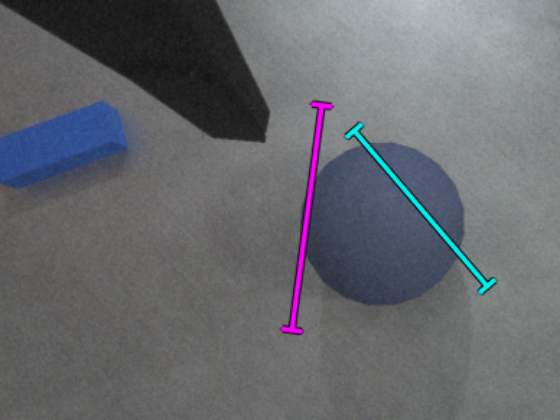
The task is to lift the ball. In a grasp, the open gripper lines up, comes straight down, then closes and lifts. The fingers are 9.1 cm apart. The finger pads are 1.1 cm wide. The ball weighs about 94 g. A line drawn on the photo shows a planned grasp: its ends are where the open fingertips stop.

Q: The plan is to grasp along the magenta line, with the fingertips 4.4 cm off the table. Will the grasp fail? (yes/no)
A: yes
